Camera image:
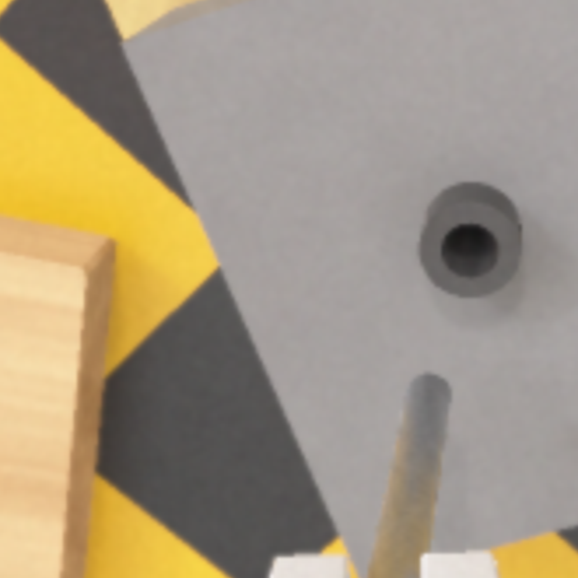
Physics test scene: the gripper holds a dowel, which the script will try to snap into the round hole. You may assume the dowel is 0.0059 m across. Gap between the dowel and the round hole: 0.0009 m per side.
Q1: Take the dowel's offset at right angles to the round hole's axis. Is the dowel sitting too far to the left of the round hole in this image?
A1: Yes

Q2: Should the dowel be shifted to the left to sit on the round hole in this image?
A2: No

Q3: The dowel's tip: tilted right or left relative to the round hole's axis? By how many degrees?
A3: Right, 1°

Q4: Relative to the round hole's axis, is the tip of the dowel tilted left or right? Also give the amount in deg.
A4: Right, 1°

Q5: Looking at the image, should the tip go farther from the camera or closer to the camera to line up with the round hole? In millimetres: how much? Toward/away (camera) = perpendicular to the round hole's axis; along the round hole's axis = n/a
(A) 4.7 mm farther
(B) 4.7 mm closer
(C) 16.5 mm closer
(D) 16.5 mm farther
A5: C

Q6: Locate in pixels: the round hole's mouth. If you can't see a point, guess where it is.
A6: (470,250)

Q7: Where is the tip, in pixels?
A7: (429,393)

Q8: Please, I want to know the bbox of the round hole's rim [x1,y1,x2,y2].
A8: [441, 223, 499, 277]

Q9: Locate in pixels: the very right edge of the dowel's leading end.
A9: (451,396)

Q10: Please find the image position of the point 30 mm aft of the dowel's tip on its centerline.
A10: (405,524)

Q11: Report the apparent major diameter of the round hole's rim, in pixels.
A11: 58 px

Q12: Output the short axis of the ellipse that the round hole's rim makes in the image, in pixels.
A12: 54 px

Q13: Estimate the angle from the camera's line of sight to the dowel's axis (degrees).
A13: 28°

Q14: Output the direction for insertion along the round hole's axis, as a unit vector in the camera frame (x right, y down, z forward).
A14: [0.00, -0.38, 0.92]

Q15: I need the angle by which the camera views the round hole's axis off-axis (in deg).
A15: 21°

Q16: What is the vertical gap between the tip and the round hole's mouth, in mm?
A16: 10.2 mm

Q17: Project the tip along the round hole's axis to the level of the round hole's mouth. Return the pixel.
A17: (433,359)

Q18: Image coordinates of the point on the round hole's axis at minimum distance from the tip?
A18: (467,279)
